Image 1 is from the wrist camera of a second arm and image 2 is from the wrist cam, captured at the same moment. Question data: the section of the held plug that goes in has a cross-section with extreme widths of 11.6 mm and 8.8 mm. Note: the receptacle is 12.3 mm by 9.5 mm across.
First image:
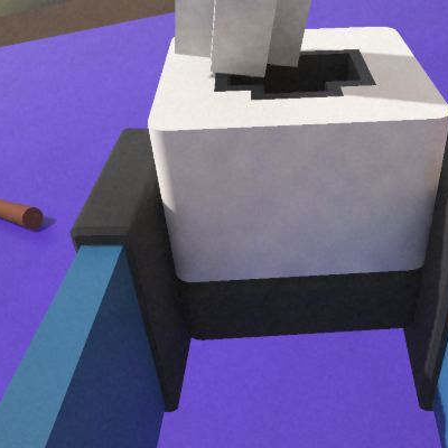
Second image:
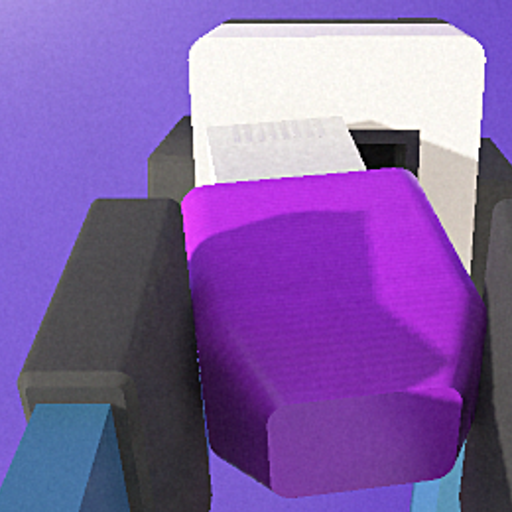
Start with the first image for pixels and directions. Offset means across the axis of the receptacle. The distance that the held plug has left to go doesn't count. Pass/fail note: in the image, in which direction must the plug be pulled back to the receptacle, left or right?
Right
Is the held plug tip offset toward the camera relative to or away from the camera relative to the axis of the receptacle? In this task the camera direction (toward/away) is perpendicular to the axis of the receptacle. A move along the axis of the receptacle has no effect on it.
Away
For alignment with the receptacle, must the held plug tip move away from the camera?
No
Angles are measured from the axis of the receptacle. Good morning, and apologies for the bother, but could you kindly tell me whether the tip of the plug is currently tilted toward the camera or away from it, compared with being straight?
Away
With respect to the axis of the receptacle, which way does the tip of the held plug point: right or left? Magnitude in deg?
Left, 10°
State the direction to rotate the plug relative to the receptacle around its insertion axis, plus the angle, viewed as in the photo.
clockwise, 2°
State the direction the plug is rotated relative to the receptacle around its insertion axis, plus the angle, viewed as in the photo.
counterclockwise, 2°
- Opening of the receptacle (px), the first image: [291, 69]
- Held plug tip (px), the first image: [236, 42]
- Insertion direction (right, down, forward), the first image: [0.02, 0.77, 0.63]
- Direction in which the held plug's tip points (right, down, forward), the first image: [-0.18, 0.59, 0.79]
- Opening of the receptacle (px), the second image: [336, 185]
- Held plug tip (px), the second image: [275, 157]
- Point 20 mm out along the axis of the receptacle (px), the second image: [337, 245]
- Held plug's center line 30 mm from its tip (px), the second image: [337, 357]
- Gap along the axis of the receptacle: 1.8 mm
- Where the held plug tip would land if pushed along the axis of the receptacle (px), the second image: [276, 153]
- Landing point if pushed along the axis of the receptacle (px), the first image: [237, 61]
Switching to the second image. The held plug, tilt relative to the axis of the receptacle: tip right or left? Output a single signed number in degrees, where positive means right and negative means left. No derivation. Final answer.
-10
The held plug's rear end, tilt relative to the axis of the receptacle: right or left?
Right
